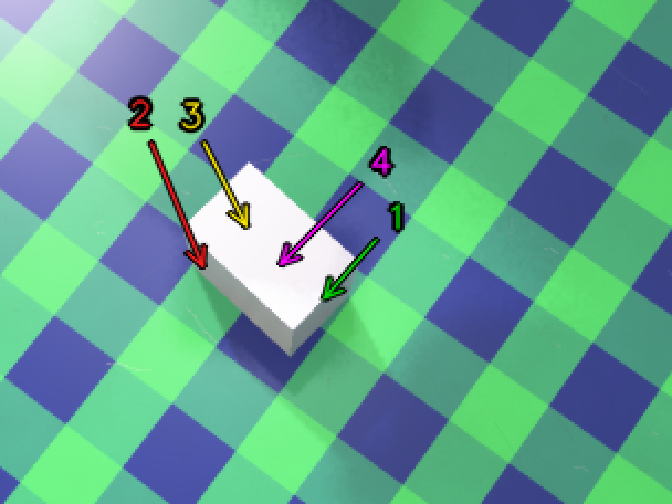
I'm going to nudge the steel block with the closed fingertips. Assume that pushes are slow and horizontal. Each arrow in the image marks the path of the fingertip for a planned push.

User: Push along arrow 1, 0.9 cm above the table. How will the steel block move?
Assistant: It slides, and turns clockwise by about 25° (seen from above).
